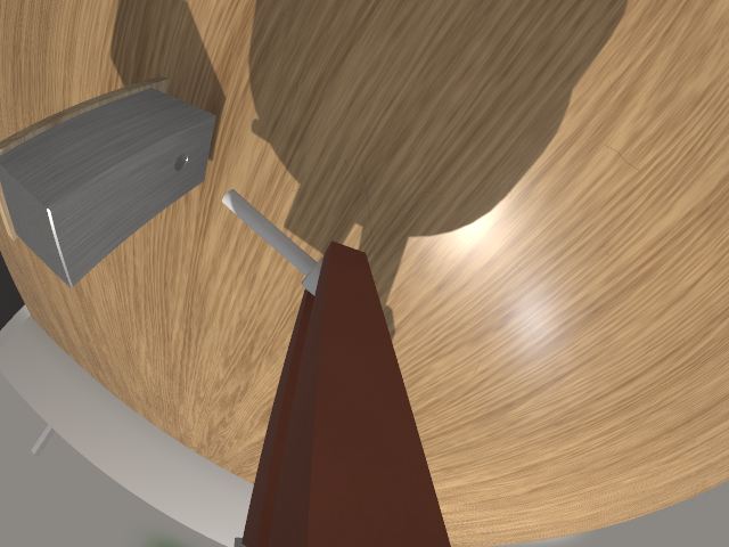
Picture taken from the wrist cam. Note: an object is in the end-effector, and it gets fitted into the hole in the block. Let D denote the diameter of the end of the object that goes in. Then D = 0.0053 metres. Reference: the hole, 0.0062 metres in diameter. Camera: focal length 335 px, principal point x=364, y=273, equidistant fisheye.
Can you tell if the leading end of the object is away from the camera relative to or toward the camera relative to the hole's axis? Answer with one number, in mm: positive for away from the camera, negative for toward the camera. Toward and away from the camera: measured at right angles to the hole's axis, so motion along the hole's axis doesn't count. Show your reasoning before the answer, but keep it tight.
Tip at x=228, y=195, hole at x=181, y=162
Gap along the axis ≈ 22.0 mm
Pushed straight in, it lands at x=177, y=168
Its miss has a component of 1.0 px toward the camera
Scale that way ≈ 1.52 px/mm
Offset = 1.0 / 1.52 = 0.7 mm
Answer: -0.7
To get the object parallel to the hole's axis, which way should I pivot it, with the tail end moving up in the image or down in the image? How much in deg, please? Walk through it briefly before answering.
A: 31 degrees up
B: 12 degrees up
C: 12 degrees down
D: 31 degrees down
Tip at x=228, y=195
30 mm back along its center line: x=299, y=258
If it were straight, that would be at x=310, y=241
The difference has a component of 20.9 px down in the image
At about 3.36 px/mm, that's 20.9 / 3.36 = 6.2 mm
Its tail end leans asin(6.2 / 30) = 12° that way, so its tip points up in the image
Answer: B
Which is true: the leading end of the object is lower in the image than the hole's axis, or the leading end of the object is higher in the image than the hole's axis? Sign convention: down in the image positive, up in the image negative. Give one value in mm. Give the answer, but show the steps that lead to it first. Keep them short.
Tip at x=228, y=195, hole at x=181, y=162
Gap along the axis ≈ 22.0 mm
Pushed straight in, it lands at x=177, y=168
Its miss has a component of 7.0 px down in the image
Scale that way ≈ 3.04 px/mm
Offset = 7.0 / 3.04 = 2.3 mm
Answer: 2.3
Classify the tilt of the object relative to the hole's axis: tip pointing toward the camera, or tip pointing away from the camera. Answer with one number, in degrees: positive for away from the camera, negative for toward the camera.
-1
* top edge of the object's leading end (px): x=233, y=189
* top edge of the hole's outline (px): x=185, y=154
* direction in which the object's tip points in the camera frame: [-0.75, -0.65, -0.09]
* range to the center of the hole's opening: 11.8 cm
